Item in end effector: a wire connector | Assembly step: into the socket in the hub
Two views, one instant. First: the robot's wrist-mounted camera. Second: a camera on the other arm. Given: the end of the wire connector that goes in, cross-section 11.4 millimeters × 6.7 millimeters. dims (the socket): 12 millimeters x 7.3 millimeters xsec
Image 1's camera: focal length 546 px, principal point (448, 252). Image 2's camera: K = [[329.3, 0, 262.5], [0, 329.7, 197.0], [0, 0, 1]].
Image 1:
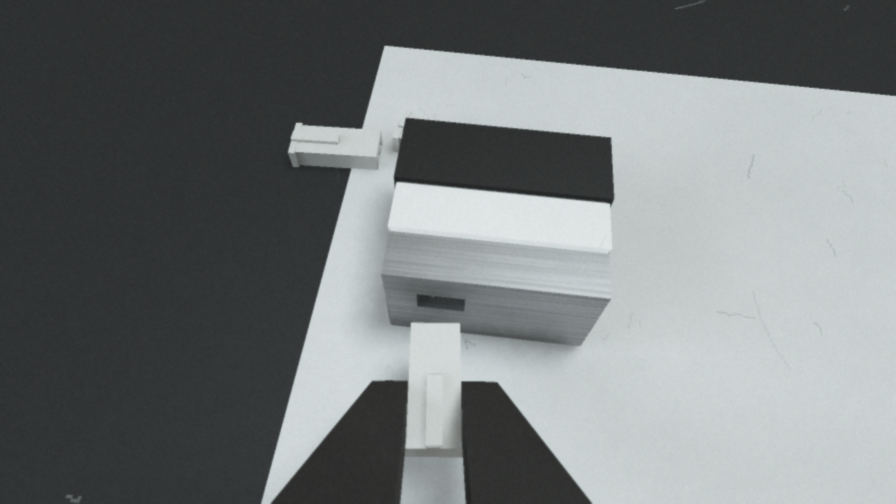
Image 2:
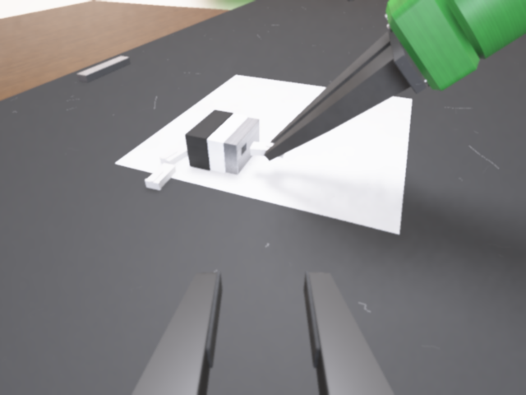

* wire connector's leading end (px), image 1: (435, 328)
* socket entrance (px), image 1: (440, 303)
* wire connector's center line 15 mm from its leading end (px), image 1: (434, 389)
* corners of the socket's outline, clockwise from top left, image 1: (416, 293), (465, 299), (464, 311), (417, 306)
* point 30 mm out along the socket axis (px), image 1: (424, 425)
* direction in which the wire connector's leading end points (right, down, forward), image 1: [0.00, -0.83, 0.56]
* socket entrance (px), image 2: (243, 149)
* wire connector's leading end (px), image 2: (252, 148)
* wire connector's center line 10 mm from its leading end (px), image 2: (263, 149)
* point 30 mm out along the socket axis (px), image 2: (276, 155)
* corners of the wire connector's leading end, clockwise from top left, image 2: (253, 142), (254, 148), (250, 155), (249, 148)
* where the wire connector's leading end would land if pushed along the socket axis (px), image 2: (243, 146)
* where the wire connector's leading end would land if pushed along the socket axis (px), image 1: (439, 299)
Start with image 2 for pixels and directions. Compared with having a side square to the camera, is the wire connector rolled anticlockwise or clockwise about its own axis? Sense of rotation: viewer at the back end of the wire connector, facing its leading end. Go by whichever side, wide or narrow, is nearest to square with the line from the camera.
anticlockwise
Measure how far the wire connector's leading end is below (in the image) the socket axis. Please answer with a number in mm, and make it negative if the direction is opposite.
-1.7
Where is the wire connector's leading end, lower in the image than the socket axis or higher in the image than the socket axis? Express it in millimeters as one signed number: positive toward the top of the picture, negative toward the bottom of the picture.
1.7
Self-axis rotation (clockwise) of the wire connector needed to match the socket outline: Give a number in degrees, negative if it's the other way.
0
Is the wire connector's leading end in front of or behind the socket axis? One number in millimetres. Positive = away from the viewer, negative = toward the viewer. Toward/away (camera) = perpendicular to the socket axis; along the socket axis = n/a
-1.5
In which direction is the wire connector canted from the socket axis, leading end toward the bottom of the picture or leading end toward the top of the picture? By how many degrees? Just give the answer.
6° down
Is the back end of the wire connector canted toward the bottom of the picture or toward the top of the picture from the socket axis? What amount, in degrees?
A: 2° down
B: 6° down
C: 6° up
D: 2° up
C
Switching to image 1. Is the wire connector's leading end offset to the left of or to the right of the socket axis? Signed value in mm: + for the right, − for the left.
-0.4
